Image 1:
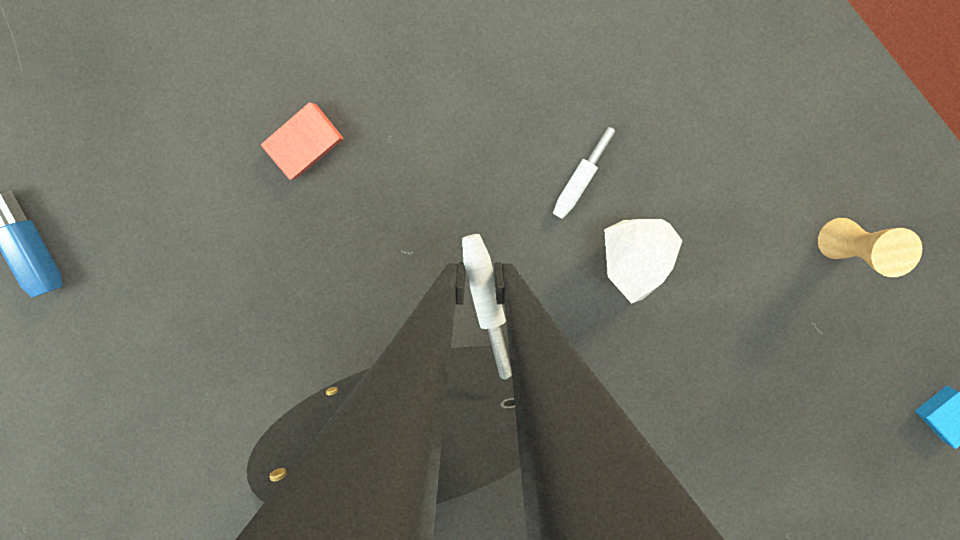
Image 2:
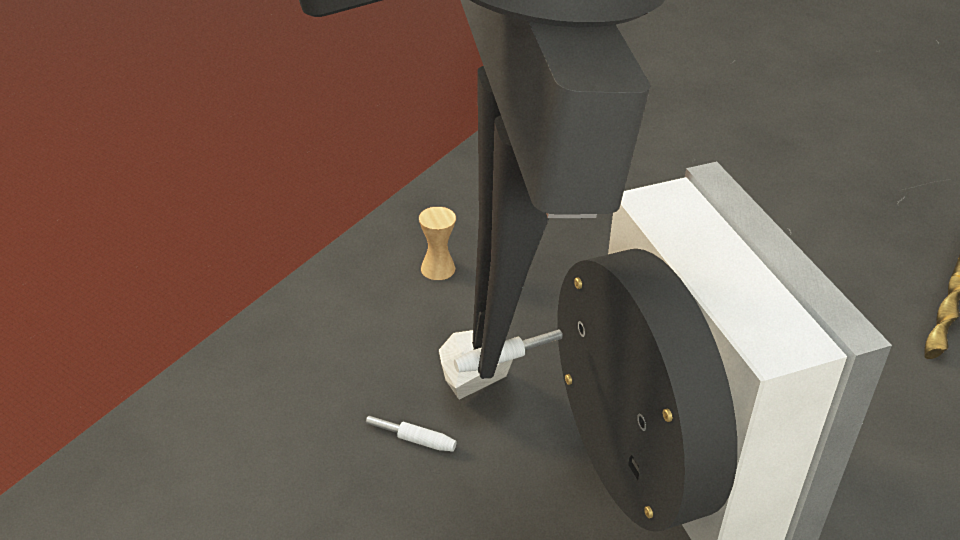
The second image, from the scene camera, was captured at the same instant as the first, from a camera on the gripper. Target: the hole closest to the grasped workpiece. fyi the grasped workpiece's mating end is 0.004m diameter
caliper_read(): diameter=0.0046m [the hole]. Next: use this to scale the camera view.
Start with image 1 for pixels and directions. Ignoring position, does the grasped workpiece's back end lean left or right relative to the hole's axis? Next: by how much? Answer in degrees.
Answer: left, 3 degrees
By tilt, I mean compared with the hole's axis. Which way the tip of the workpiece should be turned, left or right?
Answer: It should be turned to the left.
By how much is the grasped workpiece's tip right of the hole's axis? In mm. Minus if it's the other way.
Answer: 0.2
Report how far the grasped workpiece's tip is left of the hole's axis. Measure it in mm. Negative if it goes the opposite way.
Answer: -0.2
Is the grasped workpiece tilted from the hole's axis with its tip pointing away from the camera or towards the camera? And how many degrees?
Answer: 0 degrees
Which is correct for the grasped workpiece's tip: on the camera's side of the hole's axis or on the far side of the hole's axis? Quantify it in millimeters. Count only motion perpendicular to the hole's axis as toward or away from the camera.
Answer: 0.0 mm
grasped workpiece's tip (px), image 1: (506, 377)
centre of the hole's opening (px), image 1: (510, 403)
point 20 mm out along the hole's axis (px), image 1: (499, 344)
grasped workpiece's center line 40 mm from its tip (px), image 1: (475, 254)
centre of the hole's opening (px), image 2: (581, 329)
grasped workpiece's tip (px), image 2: (561, 333)
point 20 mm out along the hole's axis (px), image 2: (535, 340)
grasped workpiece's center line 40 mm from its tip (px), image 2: (469, 361)
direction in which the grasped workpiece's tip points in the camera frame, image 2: [0.92, -0.25, 0.31]
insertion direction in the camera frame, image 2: [0.94, -0.22, 0.28]
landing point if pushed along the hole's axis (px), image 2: (581, 328)
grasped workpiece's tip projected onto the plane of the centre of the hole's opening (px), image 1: (511, 402)
